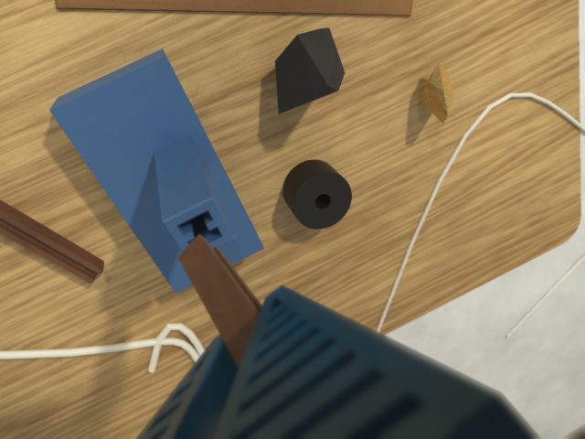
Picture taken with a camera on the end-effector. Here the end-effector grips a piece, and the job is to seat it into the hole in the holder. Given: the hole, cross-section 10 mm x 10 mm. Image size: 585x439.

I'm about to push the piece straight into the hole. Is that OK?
No. Tilt the piece's rear end 9 degrees left and 3 degrees to the far side, pivoting on its leading end. Twist it 18 degrees clockwise, as seen from its rear end. Shift the piece 1.8 mm right and 2.5 mm to the near side. Then push it straight in.
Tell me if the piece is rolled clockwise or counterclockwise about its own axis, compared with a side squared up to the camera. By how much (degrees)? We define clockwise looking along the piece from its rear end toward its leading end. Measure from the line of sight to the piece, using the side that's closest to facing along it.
counterclockwise, 17 degrees
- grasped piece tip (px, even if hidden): (199, 253)
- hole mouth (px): (200, 231)
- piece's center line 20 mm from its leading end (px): (220, 286)
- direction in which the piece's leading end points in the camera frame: [-0.43, -0.34, 0.84]
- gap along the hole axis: 8.1 mm
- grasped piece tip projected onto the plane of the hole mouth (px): (196, 239)
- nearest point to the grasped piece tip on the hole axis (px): (203, 244)
